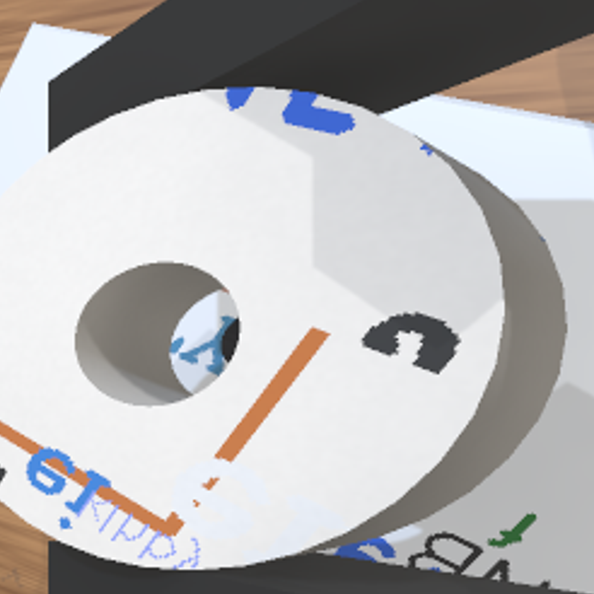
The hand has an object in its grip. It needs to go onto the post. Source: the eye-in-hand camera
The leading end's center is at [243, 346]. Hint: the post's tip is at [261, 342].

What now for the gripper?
It's lined up and straight, so slide it straight on.

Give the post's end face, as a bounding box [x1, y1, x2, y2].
[221, 309, 304, 375]

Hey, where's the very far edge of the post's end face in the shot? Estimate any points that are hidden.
[222, 337]

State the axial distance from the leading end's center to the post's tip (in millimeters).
2.5 mm

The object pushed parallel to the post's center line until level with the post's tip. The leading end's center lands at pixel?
[253, 348]

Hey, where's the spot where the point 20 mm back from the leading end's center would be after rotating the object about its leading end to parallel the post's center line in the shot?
[153, 335]

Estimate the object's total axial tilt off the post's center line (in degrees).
0.1°
